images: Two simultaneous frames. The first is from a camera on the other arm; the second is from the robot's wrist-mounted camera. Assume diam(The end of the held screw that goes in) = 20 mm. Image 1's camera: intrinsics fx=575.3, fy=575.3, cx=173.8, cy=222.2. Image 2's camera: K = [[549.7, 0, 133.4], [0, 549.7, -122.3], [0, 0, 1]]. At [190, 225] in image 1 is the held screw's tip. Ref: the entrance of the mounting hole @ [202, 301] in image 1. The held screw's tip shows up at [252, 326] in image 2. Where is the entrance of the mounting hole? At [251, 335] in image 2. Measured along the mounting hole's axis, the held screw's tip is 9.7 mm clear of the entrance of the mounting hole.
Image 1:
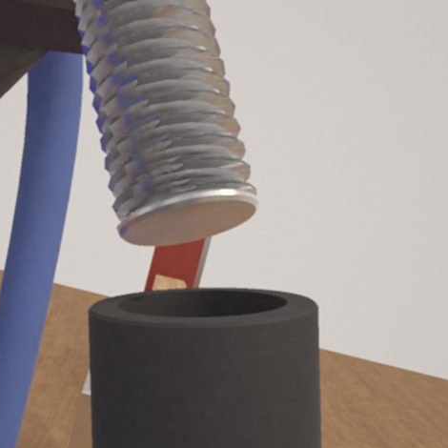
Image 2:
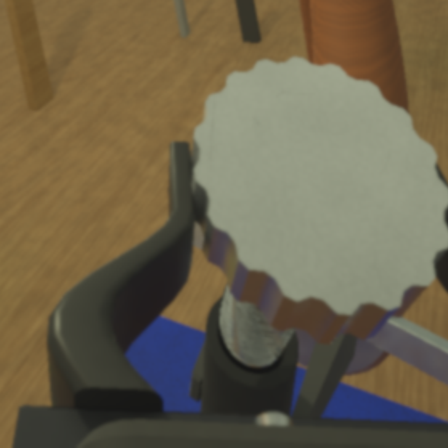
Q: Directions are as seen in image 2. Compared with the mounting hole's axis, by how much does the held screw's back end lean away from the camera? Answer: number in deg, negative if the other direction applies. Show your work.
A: Tip at [252, 326]
50 mm back along its center line: [277, 262]
If it were straight, that would be at [265, 194]
The difference has a component of 53.8 px closer to the camera
At about 3.24 px/mm, that's 53.8 / 3.24 = 16.6 mm
Its back end leans asin(16.6 / 50) = 19° that way, so its tip points farther from the camera
Final answer: -19

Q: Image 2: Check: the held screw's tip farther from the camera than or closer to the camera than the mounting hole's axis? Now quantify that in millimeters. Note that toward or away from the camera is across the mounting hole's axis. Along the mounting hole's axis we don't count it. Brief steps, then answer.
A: Image 2: tip at [252, 326], mounting hole at [251, 335]
Image 1: tip at [190, 225], mounting hole at [202, 301]
Let g be the gap along the axis, d the offset away from image 2's camera, and s the offset to the right in image 2
s ≈ -0.1 mm
In image 2 it looks 2.1 mm out along the axis: 0.58 g + 0.82 d = 2.1
In image 1 it looks 10.2 mm out along the axis: 0.99 g - 0.15 d - 0.05 s = 10.2
Solving: g = 9.7 mm, d = -4.3 mm
Final answer: 4.3 mm closer

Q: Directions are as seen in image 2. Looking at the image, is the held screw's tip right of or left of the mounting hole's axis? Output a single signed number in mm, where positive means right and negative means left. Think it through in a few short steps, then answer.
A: Tip at [252, 326], mounting hole at [251, 335]
Gap along the axis ≈ 9.7 mm
Pushed straight in, it lands at [250, 349]
Its miss has a component of 0.2 px left
Scale that way ≈ 3.43 px/mm
Offset = 0.2 / 3.43 = 0.1 mm
Final answer: -0.1
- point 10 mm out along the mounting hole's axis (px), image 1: [199, 223]
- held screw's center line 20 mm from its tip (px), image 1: [160, 94]
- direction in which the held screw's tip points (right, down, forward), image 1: [0.20, 0.94, -0.28]
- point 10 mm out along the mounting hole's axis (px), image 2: [253, 311]
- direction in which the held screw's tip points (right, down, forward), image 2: [0.00, 0.80, 0.59]
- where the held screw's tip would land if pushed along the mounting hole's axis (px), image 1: [192, 297]

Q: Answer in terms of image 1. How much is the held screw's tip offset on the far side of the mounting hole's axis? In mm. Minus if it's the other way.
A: 4.1
